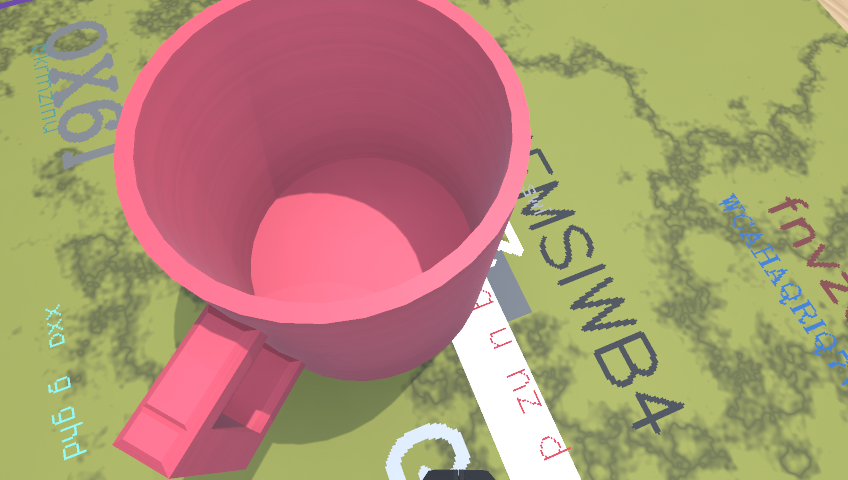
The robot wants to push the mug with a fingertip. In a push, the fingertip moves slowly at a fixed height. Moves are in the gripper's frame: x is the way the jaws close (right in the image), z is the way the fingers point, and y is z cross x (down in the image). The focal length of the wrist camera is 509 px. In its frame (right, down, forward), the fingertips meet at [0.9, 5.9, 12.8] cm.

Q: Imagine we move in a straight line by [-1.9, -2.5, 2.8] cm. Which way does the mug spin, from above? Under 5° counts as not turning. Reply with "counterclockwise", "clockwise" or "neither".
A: neither

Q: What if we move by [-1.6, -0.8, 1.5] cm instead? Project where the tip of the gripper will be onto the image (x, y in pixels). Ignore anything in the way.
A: [396, 406]

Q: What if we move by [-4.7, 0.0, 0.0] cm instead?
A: [271, 473]
